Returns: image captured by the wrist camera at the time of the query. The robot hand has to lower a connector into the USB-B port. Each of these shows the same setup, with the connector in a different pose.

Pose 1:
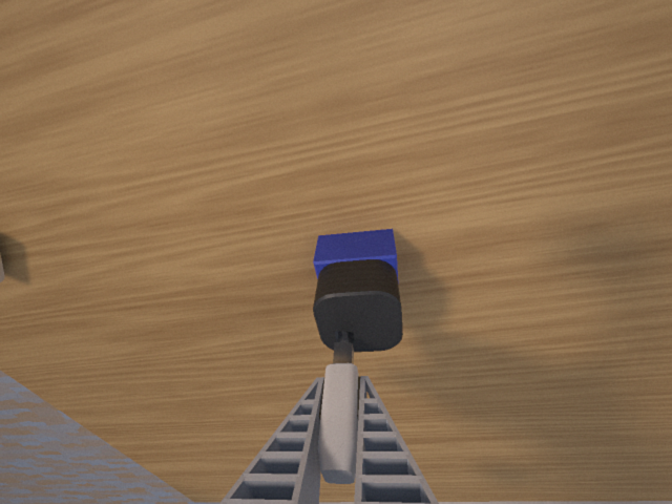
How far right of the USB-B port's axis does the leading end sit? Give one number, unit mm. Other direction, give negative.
0
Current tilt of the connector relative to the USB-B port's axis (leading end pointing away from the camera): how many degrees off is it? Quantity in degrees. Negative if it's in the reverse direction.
0
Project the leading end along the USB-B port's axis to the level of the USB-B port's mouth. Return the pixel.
x=345, y=337
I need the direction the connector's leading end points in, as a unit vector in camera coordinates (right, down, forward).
[0.06, -0.58, 0.81]

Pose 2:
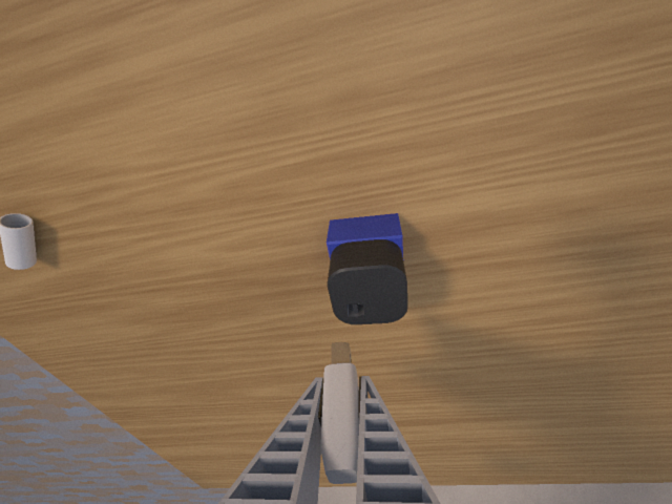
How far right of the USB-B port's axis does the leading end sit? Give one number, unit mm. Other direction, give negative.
-6
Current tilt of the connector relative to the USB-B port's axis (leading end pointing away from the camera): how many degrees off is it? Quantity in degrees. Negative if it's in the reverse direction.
+1
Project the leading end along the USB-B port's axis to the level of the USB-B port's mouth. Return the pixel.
x=343, y=308
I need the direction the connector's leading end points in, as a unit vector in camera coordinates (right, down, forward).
[0.00, -0.57, 0.82]

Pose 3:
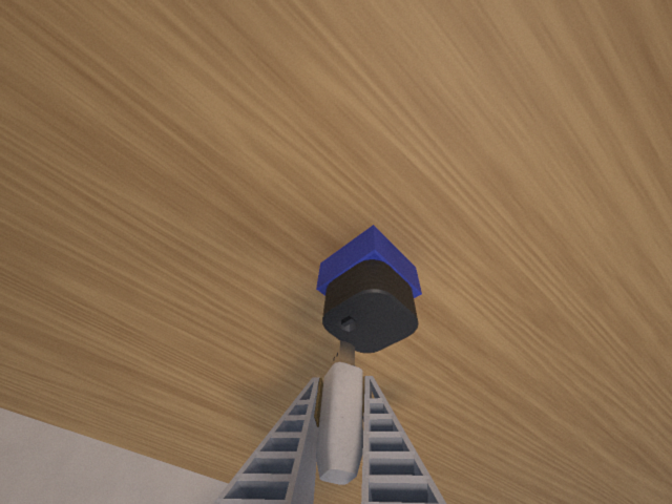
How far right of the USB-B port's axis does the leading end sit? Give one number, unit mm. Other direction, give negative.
-1
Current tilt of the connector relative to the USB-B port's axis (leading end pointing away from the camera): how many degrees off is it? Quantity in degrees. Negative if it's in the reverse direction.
0
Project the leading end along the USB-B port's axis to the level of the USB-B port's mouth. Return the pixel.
x=345, y=326
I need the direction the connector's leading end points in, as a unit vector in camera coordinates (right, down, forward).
[0.06, -0.58, 0.81]

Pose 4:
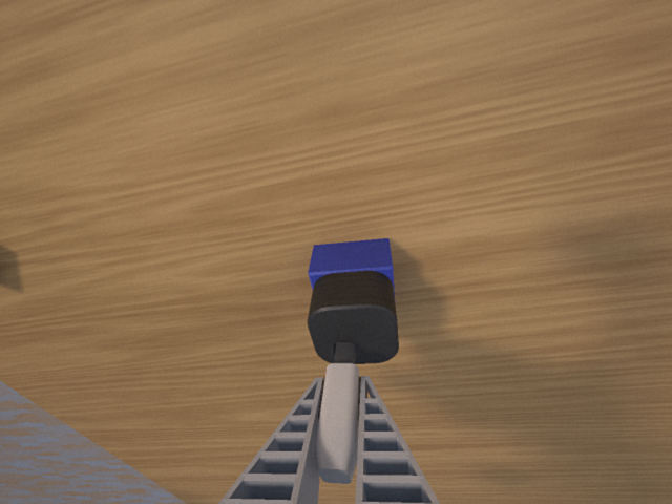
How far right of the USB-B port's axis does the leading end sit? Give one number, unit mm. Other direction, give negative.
+3
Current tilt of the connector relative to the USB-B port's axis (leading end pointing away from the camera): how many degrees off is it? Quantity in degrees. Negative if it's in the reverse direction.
0
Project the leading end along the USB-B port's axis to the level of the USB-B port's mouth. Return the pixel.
x=346, y=346
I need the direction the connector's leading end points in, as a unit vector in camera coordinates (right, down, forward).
[0.10, -0.57, 0.81]
